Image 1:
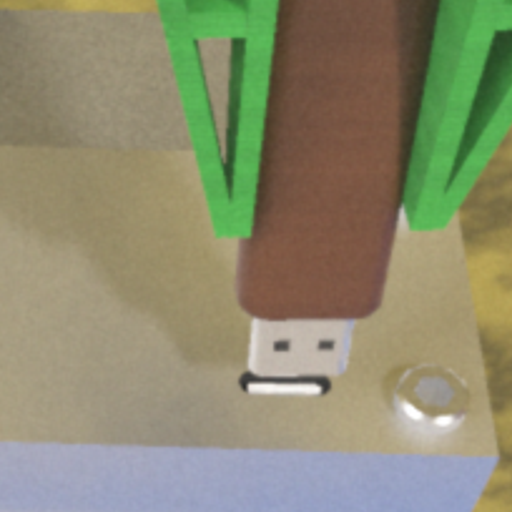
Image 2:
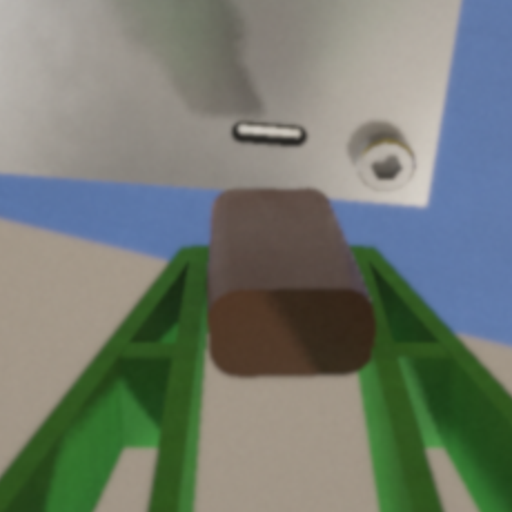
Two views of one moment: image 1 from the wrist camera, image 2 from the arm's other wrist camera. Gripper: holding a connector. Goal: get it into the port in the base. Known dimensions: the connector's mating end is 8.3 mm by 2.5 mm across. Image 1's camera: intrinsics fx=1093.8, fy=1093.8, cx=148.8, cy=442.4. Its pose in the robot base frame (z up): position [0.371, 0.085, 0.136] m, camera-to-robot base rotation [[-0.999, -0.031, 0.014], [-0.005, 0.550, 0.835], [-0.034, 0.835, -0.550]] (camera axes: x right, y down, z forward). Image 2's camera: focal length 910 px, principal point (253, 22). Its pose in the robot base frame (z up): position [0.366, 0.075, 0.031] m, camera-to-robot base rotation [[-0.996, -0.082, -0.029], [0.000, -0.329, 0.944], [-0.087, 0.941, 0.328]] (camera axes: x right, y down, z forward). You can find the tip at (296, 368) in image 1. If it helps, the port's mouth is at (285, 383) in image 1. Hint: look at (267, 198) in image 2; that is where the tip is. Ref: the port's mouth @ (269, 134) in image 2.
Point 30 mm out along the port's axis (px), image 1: (332, 123)
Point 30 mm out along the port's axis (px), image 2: (275, 303)
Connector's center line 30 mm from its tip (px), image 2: (288, 311)
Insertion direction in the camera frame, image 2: [0.00, -0.33, 0.94]
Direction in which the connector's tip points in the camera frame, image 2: [-0.03, -0.07, 1.00]
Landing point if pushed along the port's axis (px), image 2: (266, 165)
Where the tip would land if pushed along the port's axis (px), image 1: (287, 417)

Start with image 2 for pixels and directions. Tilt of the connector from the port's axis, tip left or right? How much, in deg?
Left, 2°

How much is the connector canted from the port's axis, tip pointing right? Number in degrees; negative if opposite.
-2

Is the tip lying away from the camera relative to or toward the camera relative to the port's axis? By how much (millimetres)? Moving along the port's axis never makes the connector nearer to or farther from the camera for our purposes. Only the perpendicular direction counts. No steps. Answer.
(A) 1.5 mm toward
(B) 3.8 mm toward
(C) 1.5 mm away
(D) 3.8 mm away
D

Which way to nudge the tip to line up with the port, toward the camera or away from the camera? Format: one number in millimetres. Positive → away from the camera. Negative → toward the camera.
-3.8

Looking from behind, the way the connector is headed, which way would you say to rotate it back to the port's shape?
Clockwise.

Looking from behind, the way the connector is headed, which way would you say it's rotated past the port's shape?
Counterclockwise.

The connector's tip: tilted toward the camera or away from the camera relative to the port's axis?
Away

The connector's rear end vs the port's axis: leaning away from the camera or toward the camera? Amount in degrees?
Toward, 15°
